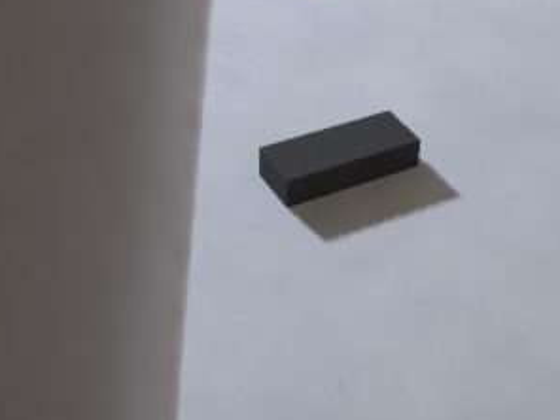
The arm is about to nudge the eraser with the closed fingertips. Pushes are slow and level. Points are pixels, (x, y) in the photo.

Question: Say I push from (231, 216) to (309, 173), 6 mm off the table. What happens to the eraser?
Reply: It slides along with almost no turn.
